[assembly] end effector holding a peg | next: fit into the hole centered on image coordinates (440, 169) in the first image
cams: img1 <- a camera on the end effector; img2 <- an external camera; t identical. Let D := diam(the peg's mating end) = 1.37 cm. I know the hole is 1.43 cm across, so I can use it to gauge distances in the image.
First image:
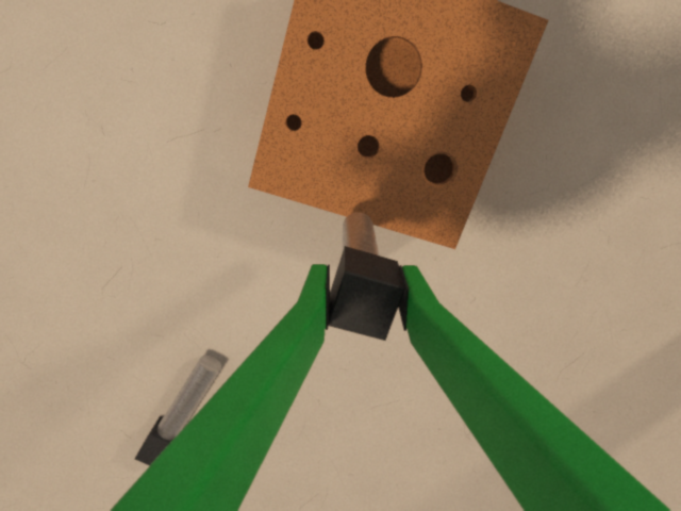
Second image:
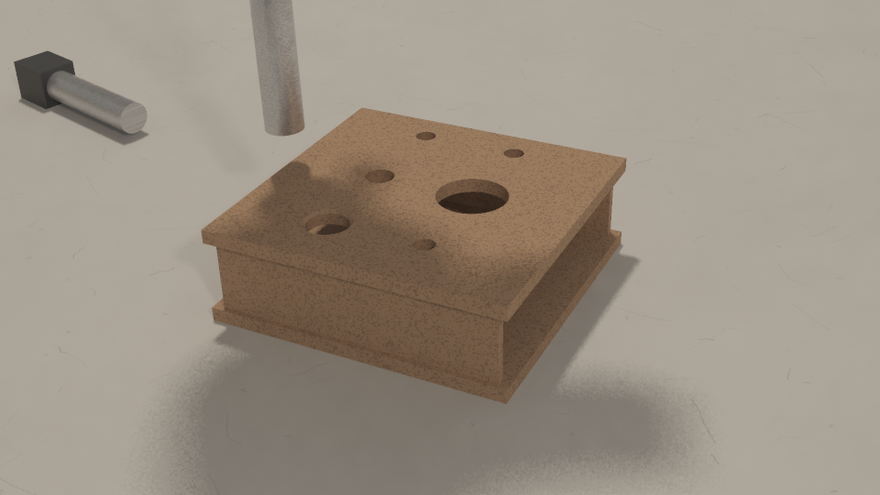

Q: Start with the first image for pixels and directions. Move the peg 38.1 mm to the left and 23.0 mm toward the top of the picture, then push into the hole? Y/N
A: No. That move goes the wrong way. Shift the peg 38.1 mm to the right and 23.0 mm toward the top of the picture. Then guide it straight in.

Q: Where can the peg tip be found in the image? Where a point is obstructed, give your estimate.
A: [357, 227]

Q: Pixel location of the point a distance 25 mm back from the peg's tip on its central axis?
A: [359, 245]

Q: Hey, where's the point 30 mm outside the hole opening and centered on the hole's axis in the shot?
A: [456, 181]

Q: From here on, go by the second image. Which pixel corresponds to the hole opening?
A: [327, 221]

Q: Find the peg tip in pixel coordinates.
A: [284, 127]

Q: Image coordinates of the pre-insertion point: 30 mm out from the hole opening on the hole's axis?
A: [320, 136]

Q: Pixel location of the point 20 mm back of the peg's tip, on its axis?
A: [278, 72]

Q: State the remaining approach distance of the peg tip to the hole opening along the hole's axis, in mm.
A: 13.8 mm

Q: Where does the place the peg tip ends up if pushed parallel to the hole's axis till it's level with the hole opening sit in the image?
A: [288, 164]

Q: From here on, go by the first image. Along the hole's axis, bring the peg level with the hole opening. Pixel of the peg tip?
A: [356, 219]

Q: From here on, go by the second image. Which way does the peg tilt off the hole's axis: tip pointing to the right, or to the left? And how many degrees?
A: 0.9 degrees right
